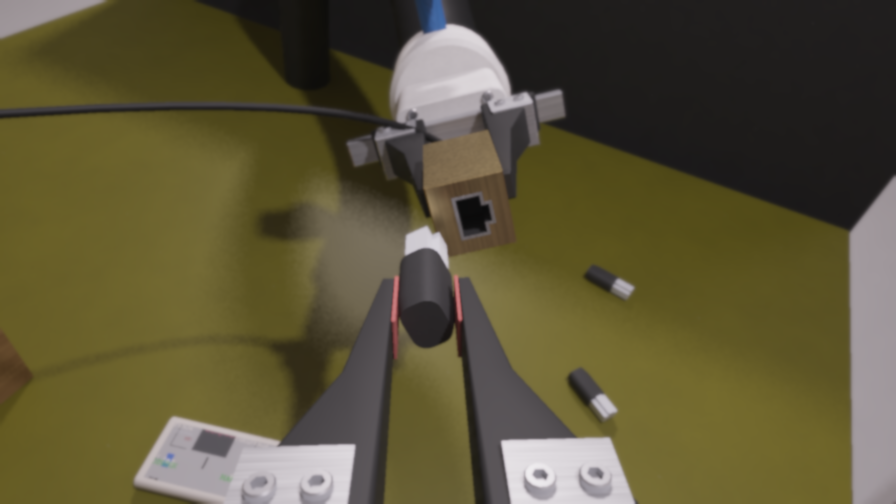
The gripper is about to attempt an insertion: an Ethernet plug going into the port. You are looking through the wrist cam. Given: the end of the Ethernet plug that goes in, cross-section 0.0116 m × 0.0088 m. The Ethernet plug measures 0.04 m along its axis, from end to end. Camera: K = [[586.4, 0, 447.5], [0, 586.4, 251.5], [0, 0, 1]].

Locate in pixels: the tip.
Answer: (425,246)
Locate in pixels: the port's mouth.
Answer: (471,216)
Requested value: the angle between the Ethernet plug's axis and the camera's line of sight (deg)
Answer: 27°
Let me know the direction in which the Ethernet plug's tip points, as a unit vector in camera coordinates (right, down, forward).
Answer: [-0.04, -0.46, 0.89]
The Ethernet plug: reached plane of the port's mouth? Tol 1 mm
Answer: no
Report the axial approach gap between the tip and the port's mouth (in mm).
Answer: 6.3 mm
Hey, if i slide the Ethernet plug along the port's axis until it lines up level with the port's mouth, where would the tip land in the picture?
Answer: (425,236)
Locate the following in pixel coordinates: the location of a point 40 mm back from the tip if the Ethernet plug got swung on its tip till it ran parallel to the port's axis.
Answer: (426,324)
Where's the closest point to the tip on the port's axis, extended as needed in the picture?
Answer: (473,225)
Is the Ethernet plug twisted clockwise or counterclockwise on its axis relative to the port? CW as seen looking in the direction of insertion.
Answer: counterclockwise
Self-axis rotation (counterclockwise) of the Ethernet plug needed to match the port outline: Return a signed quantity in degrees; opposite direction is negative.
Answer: -13
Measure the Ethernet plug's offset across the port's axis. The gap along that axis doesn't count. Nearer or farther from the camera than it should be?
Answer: farther
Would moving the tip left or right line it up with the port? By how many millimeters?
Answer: right, 14.2 mm
